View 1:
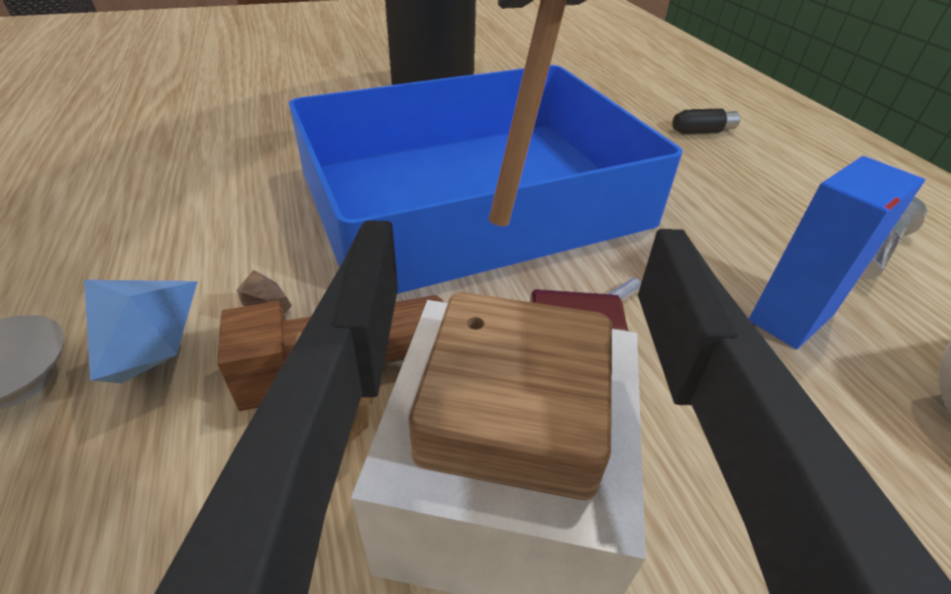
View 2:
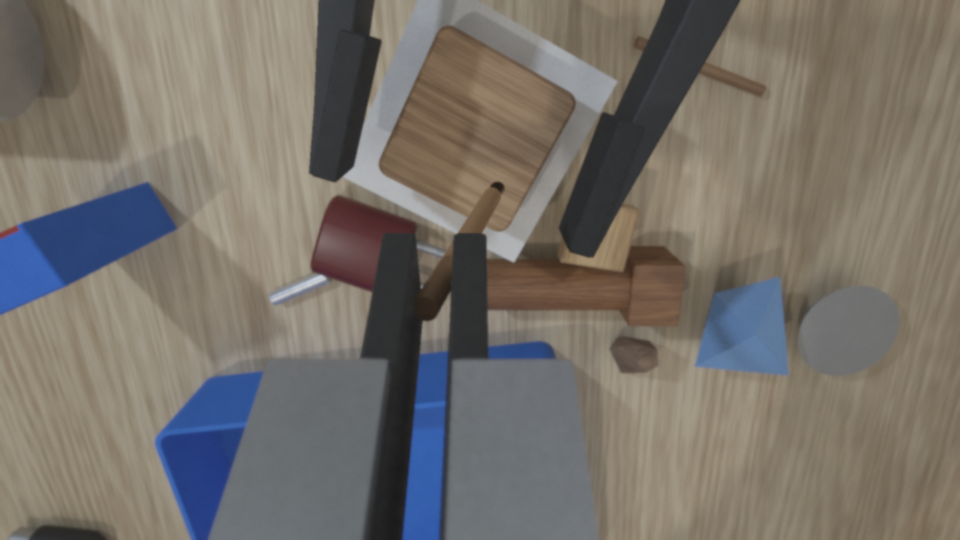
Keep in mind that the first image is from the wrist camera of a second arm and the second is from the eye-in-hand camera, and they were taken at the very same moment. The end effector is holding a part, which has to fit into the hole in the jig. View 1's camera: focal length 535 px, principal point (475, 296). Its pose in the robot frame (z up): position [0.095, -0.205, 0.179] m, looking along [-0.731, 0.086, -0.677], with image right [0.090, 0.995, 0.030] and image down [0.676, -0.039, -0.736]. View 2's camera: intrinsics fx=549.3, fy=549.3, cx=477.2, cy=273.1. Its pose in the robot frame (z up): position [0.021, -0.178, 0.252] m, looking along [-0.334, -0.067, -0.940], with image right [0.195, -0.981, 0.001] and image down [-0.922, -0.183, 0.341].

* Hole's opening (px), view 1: (475, 323)
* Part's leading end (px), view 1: (498, 221)
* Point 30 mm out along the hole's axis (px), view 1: (478, 239)
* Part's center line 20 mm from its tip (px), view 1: (519, 137)
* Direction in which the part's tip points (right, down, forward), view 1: [-0.20, 0.83, 0.52]
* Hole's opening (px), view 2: (497, 188)
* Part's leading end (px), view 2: (492, 196)
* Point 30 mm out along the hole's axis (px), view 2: (500, 209)
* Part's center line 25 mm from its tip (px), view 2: (470, 232)
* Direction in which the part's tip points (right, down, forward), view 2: [0.22, -0.45, 0.87]
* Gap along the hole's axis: 38.8 mm
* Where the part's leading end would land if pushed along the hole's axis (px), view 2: (489, 171)
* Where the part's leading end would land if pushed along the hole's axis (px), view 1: (490, 335)
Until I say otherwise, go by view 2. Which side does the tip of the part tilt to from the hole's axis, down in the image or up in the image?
Up
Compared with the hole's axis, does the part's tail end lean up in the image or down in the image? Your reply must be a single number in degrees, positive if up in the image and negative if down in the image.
-7
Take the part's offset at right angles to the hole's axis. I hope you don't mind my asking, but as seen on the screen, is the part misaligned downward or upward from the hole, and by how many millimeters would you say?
Upward, 5.7 mm
